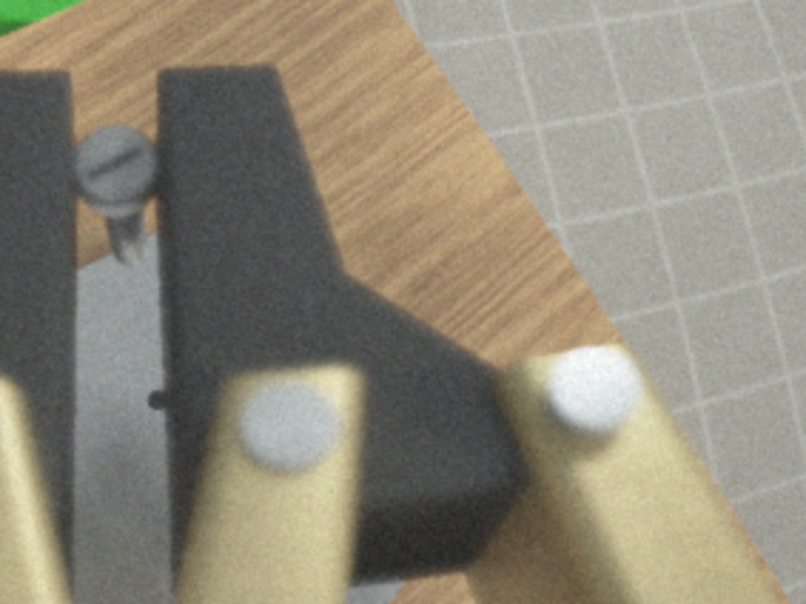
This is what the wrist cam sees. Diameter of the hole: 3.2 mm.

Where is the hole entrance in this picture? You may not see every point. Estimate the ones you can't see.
[158, 399]
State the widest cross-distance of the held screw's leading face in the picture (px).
37
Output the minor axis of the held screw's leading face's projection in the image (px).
35
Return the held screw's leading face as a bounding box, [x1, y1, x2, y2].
[111, 232, 148, 266]
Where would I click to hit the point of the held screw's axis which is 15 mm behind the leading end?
[119, 191]
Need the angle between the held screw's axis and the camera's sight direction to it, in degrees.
16
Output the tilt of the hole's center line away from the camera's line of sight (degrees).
7
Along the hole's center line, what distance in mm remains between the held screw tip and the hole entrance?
Unclear from nearly end-on: roughly 62 to 80 mm. A look from the side would help.
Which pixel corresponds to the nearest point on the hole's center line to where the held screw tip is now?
[187, 282]
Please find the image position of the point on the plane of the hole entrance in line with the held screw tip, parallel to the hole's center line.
[126, 381]
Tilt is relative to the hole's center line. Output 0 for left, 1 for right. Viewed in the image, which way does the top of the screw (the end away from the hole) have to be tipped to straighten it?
1
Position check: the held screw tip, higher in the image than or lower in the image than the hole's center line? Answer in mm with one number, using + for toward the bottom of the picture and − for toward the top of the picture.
-2.9
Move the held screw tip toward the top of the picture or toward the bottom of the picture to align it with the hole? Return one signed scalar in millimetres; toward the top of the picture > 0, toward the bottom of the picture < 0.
-2.9
